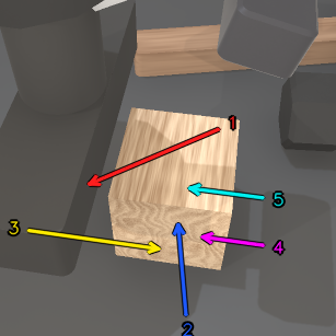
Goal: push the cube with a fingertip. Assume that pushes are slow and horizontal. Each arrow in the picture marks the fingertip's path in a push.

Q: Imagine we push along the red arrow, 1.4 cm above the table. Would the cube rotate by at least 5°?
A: Yes
